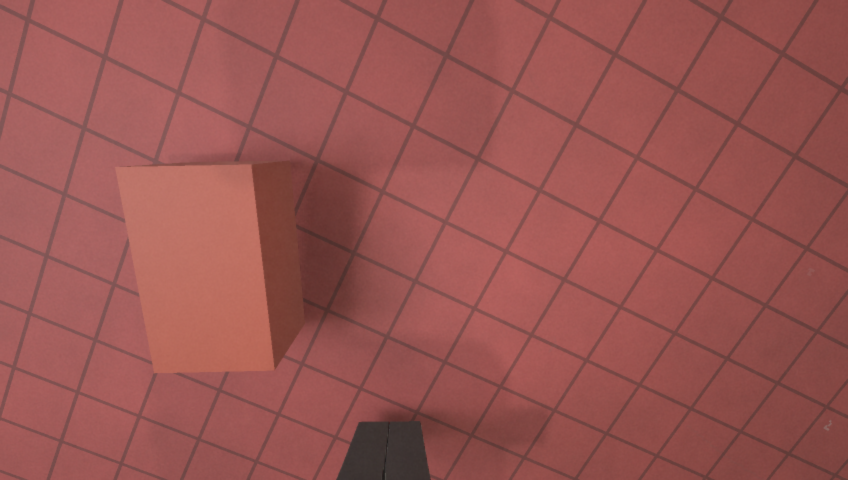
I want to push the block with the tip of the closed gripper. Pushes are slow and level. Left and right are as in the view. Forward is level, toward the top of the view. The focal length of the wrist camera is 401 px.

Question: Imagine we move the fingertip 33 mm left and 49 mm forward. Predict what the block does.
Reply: It slides along with almost no turn.
